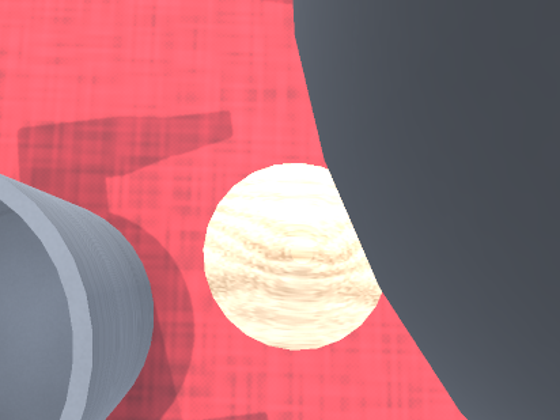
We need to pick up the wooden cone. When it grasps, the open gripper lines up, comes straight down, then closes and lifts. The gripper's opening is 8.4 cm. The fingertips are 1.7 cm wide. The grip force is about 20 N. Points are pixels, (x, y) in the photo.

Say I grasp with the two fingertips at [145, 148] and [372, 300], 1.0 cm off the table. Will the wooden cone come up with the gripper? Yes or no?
No
